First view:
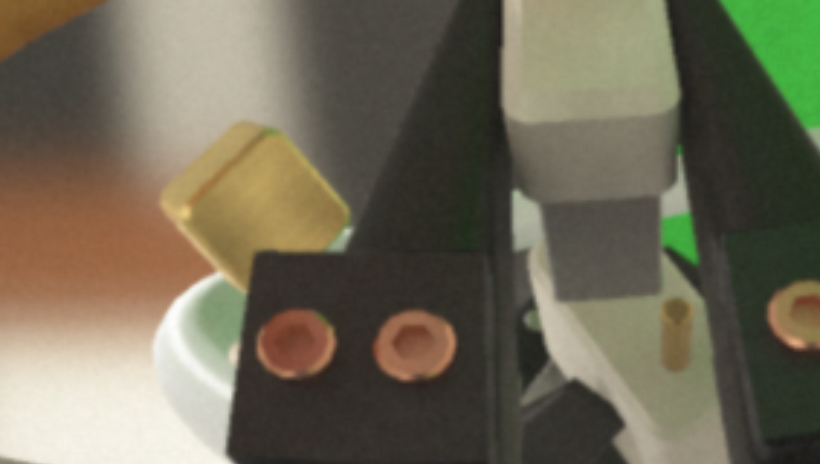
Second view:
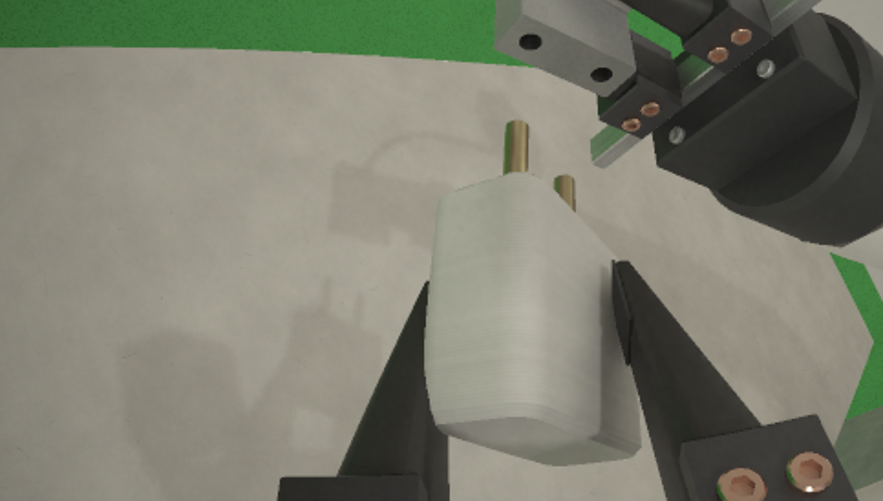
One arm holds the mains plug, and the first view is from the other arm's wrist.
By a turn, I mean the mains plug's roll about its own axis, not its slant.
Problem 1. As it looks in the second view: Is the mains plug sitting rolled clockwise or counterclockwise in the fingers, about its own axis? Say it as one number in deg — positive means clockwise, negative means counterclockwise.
-27

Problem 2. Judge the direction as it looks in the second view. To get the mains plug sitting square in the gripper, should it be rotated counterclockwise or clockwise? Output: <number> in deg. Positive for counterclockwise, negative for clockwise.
-27

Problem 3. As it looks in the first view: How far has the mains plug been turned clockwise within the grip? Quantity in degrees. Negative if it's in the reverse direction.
27
